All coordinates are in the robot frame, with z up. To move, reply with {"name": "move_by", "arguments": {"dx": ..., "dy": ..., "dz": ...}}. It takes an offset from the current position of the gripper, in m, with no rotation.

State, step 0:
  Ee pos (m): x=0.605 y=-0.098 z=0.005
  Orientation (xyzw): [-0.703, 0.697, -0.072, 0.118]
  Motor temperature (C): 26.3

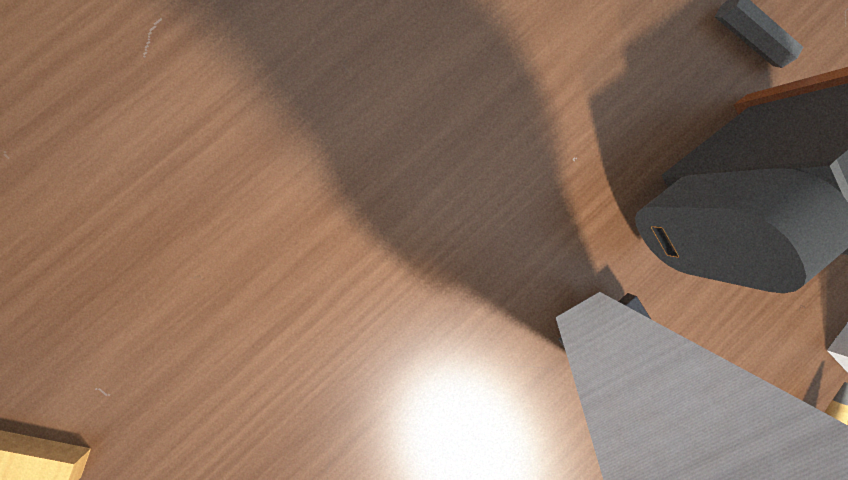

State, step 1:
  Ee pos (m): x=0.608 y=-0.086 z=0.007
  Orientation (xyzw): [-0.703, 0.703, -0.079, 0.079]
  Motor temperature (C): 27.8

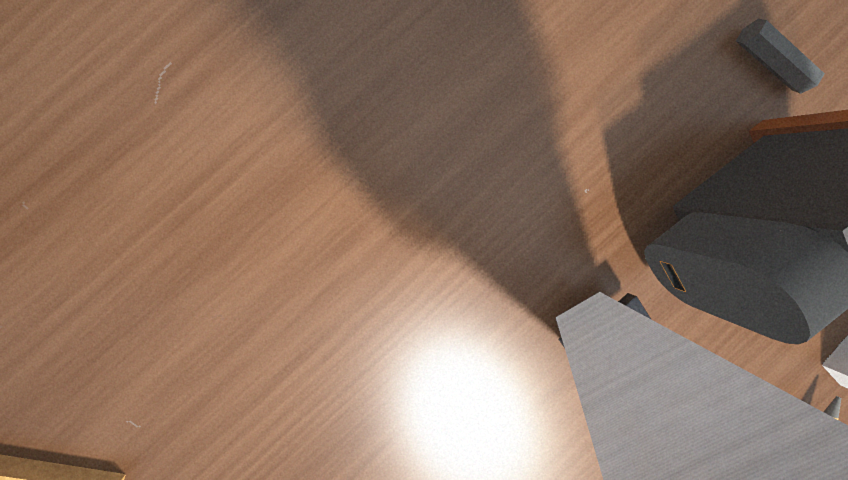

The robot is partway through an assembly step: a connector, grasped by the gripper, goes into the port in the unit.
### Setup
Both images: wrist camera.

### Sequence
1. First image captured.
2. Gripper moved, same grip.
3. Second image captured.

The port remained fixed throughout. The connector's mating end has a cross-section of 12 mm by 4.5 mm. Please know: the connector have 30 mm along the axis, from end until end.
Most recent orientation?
[-0.703, 0.703, -0.079, 0.079]
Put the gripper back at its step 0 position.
{"name": "move_by", "arguments": {"dx": -0.003, "dy": -0.012, "dz": -0.002}}
